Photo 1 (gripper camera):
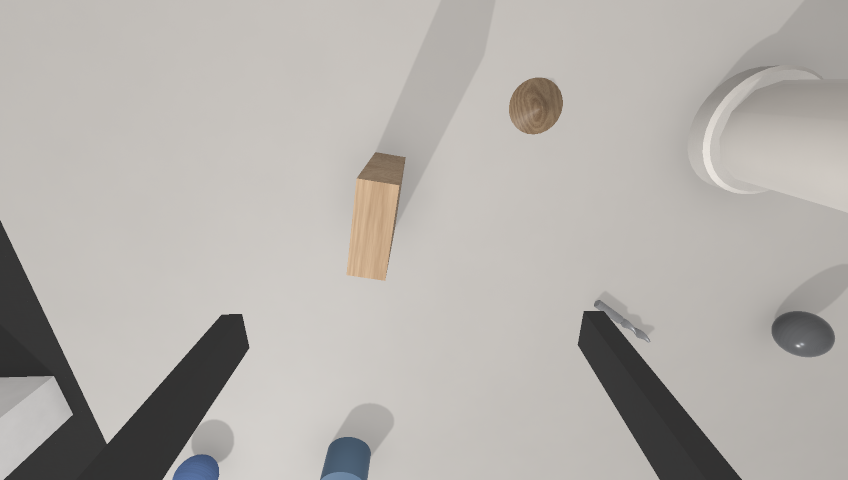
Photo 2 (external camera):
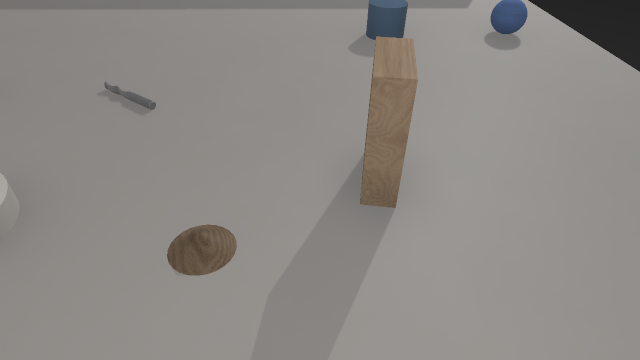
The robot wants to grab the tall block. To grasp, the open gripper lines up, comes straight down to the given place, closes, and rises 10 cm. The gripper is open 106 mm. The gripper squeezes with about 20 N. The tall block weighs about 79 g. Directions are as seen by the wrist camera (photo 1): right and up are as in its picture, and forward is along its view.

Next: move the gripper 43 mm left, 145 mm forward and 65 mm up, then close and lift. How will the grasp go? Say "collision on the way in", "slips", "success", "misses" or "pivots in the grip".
success

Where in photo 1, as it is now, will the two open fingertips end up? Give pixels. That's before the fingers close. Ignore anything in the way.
(282, 187) and (433, 186)

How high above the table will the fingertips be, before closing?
36 mm

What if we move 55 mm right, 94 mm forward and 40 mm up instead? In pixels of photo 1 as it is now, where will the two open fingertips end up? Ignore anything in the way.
(422, 219) and (608, 218)

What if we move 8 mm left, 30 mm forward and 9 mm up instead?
(261, 289) and (529, 287)
